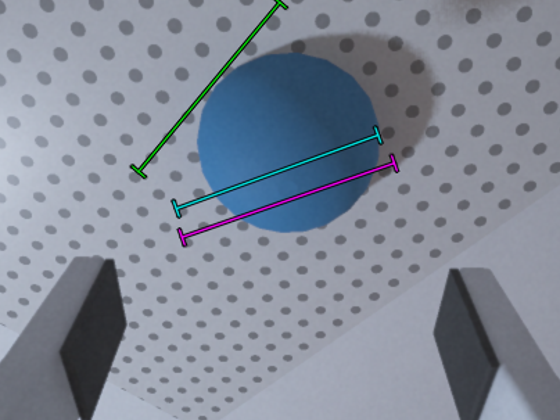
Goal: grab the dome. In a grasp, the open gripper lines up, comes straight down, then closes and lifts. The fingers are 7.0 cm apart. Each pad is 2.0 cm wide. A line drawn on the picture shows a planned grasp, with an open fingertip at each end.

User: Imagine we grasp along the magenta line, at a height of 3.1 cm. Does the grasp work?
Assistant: No
